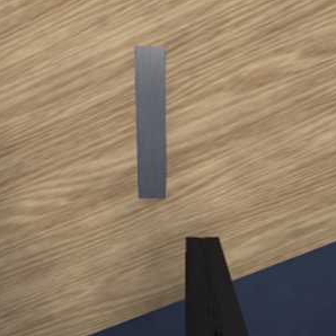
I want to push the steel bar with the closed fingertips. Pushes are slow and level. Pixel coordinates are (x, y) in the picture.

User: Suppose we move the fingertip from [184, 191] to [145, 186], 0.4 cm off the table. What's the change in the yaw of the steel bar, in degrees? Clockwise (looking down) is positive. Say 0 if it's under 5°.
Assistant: 16
